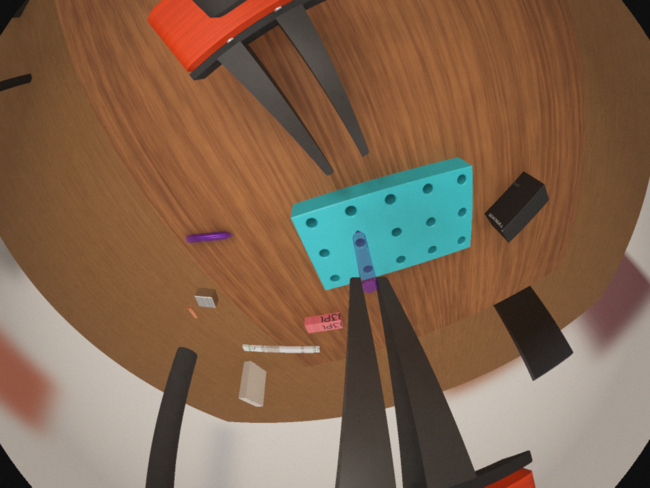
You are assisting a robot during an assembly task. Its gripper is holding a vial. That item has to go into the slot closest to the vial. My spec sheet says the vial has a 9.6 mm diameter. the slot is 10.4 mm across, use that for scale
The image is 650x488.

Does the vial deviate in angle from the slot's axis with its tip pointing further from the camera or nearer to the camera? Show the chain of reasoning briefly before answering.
If it were straight, the vial would be seen about 35° from end-on
It's seen about 33° from end-on
Its rear end leans 35 - 33 = 2° nearer to the camera, so its tip points further from the camera
=> further
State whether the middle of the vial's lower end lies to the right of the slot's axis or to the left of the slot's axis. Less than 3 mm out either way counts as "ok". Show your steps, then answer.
Tip at (357, 231), slot at (351, 211)
Gap along the axis ≈ 36.0 mm
Pushed straight in, it lands at (351, 209)
Its miss has a component of 0.8 px to the right
Scale that way ≈ 1.11 px/mm
Offset = 0.8 / 1.11 = 0.7 mm
=> ok
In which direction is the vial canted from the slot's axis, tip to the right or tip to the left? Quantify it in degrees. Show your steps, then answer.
Tip at (357, 231)
50 mm back along its center line: (367, 276)
If it were straight, that would be at (370, 277)
The difference has a component of 2.5 px to the left
At about 1.66 px/mm, that's 2.5 / 1.66 = 1.5 mm
Its rear end leans asin(1.5 / 50) = 2° that way, so its tip points to the right
=> right, 2 deg
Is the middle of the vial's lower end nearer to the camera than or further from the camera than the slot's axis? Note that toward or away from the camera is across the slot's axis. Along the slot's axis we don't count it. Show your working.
Tip at (357, 231), slot at (351, 211)
Gap along the axis ≈ 36.0 mm
Pushed straight in, it lands at (351, 209)
Its miss has a component of 1.9 px nearer to the camera
Scale that way ≈ 0.97 px/mm
Offset = 1.9 / 0.97 = 2.0 mm
=> nearer
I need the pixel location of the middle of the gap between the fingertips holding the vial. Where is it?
(367, 279)
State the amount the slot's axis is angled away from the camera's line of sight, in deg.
30 deg
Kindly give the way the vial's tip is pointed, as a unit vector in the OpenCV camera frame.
[0.00, -0.56, 0.83]
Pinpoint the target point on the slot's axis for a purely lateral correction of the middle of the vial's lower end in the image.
(357, 233)
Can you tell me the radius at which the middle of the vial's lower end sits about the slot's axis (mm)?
2.0 mm
